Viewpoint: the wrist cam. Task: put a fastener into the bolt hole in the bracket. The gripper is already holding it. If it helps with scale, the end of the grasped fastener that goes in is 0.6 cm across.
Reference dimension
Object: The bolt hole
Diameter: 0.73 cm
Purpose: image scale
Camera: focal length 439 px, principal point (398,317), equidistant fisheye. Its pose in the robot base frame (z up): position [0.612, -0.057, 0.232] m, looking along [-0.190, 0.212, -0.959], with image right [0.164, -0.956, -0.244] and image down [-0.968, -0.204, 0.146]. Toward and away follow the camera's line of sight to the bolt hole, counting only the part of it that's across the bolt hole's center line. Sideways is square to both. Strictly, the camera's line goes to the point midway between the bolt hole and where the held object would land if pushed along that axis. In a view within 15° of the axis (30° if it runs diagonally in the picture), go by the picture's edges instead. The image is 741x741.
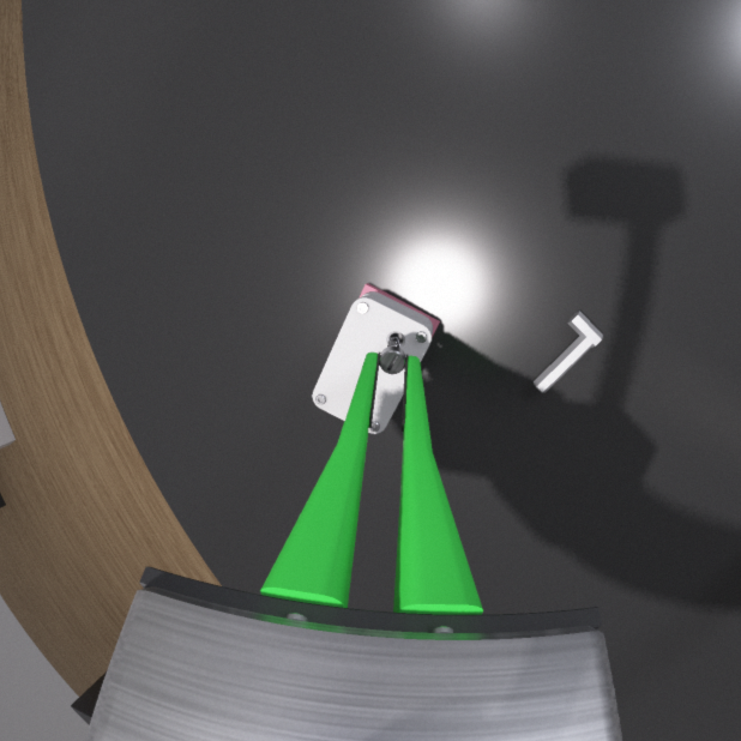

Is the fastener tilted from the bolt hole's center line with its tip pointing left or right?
Left
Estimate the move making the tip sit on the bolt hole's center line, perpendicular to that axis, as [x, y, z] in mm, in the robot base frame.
[-0.6, -0.2, -0.1]
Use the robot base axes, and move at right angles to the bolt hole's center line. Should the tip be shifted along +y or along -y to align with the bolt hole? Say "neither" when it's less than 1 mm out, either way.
neither
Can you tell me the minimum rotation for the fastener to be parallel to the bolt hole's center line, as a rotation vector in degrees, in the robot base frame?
[-7, 4, 0]
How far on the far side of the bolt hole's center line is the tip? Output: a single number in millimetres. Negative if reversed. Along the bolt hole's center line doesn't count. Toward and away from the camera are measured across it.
-0.6
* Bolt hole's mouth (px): (395,340)
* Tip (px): (394,342)
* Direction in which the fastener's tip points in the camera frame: [0.02, -0.30, 0.95]
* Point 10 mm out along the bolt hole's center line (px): (393,345)
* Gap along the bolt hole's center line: 5.6 mm
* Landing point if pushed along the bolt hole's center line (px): (395,339)
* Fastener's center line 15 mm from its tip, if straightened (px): (389,350)
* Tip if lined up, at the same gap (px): (394,343)
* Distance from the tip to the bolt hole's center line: 0.7 mm
